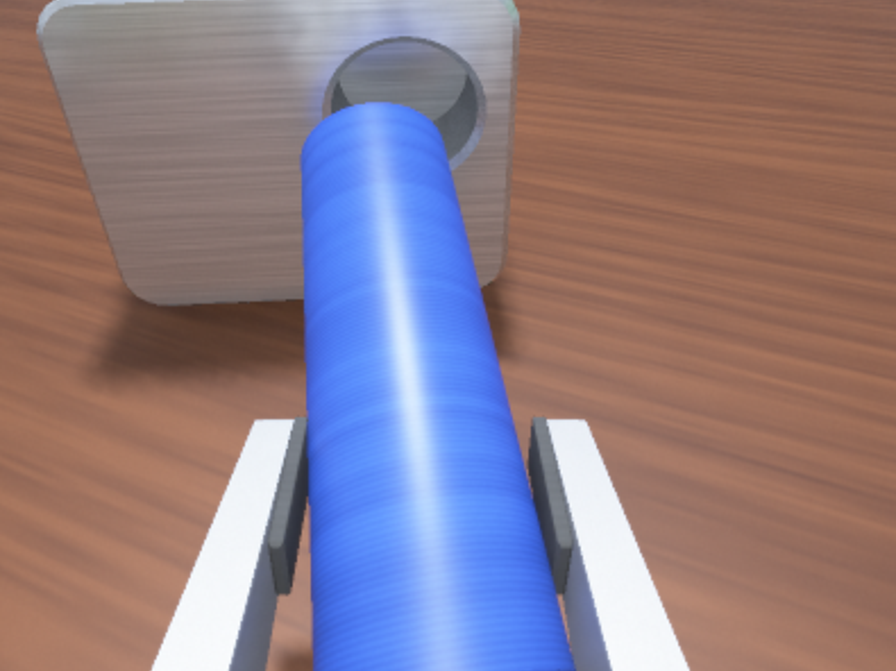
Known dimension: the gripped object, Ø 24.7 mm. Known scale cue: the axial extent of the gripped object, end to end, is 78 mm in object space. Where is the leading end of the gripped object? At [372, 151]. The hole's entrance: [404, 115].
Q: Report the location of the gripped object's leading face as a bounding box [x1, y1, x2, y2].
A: [312, 104, 430, 192]
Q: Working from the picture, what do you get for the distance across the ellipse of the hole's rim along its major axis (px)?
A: 148 px
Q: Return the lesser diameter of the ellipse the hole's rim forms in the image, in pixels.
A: 133 px
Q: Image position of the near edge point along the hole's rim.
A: [405, 44]
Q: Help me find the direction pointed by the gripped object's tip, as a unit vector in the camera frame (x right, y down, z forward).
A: [-0.14, -0.71, 0.69]
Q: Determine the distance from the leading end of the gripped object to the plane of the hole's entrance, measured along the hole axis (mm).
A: 5.3 mm
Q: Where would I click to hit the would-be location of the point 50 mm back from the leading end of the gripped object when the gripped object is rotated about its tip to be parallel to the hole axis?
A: [362, 378]
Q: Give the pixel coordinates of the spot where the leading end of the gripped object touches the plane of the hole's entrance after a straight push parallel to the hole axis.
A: [373, 136]
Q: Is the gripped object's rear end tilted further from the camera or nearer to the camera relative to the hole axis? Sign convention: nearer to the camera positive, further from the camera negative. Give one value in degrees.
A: -14
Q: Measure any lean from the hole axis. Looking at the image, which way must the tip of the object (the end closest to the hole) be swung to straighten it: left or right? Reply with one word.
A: right
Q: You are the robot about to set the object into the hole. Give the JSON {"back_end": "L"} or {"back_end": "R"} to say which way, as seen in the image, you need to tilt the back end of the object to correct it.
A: {"back_end": "L"}
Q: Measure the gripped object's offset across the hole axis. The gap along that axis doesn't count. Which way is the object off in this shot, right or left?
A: It's off to the left.
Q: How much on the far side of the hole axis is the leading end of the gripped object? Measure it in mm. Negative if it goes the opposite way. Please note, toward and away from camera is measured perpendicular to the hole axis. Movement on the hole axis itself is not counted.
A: 4.3
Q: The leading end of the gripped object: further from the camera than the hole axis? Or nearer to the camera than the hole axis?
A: further
